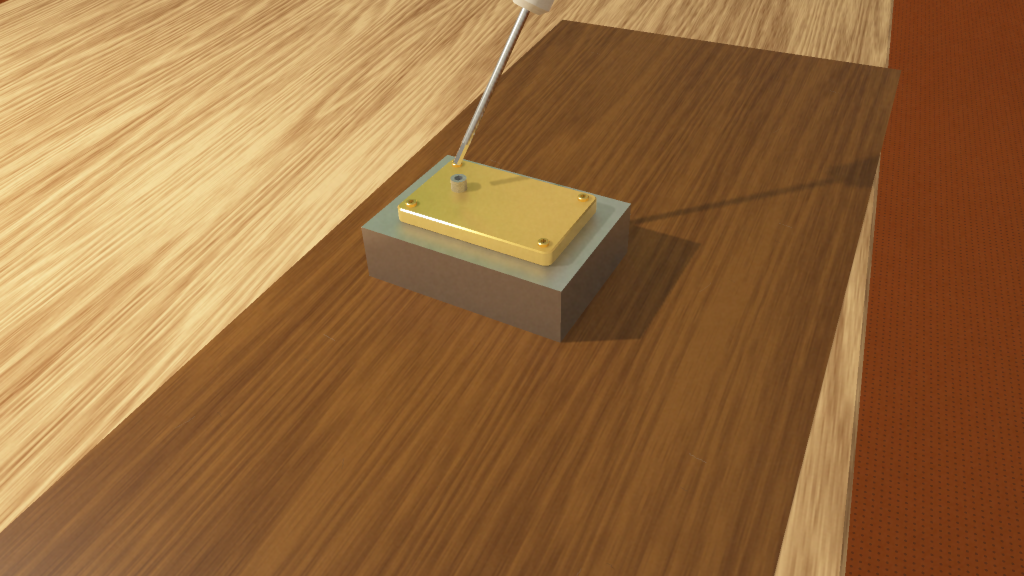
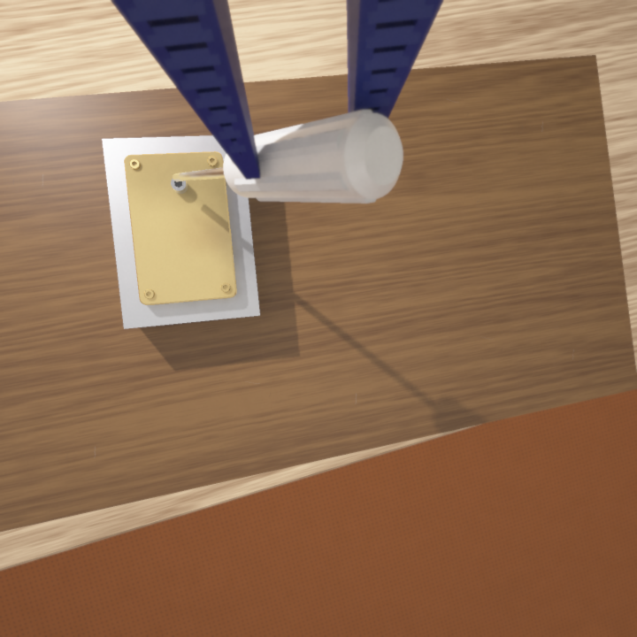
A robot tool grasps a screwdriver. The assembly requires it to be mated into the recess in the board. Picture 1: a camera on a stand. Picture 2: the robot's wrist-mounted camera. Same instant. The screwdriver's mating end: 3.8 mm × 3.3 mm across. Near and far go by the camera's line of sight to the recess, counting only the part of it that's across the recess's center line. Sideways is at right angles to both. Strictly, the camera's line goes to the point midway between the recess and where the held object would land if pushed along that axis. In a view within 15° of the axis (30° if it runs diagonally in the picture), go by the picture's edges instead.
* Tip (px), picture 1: [456, 163]
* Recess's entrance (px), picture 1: [458, 177]
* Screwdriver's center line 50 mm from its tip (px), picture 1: [503, 59]
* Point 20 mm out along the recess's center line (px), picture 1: [455, 138]
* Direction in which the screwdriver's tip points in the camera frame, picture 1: [-0.42, 0.84, 0.34]
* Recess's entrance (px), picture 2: [178, 183]
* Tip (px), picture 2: [175, 177]
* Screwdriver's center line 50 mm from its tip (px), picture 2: [217, 173]
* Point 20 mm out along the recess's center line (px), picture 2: [170, 169]
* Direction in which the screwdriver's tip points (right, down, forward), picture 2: [-0.60, -0.23, 0.77]
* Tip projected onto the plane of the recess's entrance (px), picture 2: [178, 182]
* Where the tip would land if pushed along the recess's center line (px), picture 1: [457, 177]
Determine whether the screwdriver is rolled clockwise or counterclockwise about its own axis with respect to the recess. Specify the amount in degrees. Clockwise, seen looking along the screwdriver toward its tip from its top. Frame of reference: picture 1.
Unclear from this view: somewhere between 13° clockwise and 19° counterclockwise. A closer look or another angle would help.
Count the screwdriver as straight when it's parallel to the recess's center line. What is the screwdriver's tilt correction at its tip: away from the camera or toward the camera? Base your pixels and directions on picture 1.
The tip needs 15° away from the camera.
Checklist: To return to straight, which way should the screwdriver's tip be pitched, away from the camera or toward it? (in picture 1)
The tip should be pitched 15° away from the camera.
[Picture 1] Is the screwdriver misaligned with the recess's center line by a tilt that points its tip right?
No
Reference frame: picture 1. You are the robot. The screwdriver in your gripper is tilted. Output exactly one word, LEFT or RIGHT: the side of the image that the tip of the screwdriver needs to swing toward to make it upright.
RIGHT
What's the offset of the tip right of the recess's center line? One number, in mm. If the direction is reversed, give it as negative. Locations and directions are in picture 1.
-0.4
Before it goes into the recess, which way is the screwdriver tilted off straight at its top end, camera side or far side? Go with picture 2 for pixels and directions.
Camera side
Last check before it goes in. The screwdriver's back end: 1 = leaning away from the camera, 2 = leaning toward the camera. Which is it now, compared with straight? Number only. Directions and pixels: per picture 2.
2
